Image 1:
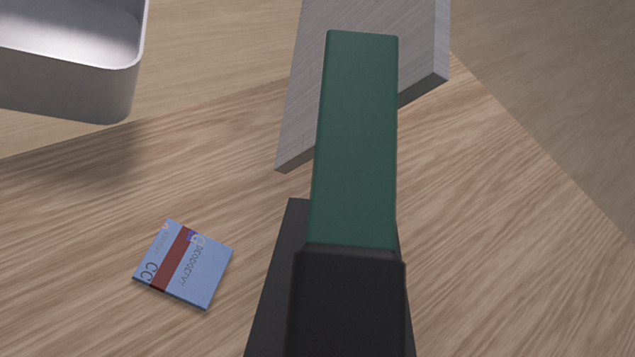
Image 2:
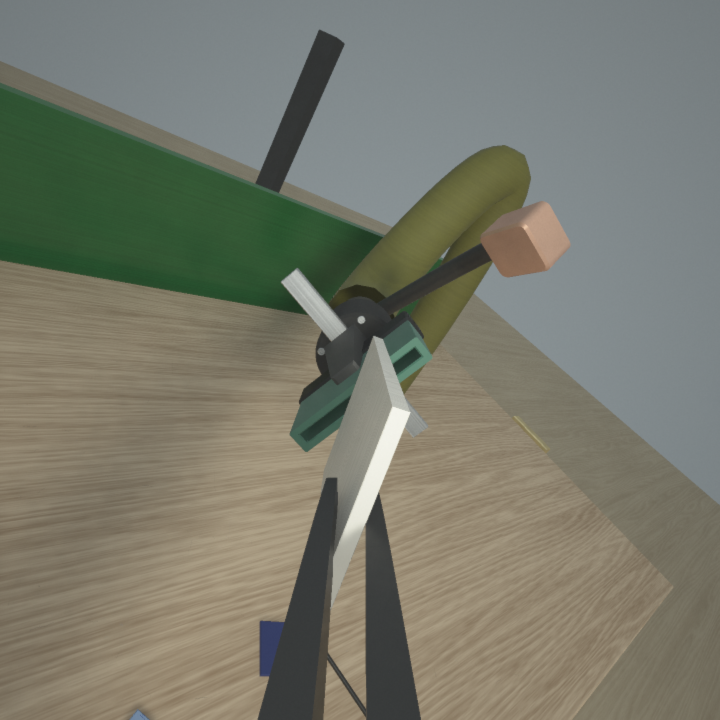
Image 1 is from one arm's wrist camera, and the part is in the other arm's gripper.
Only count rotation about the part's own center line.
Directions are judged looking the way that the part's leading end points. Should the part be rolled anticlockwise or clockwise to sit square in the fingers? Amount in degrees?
20° anticlockwise
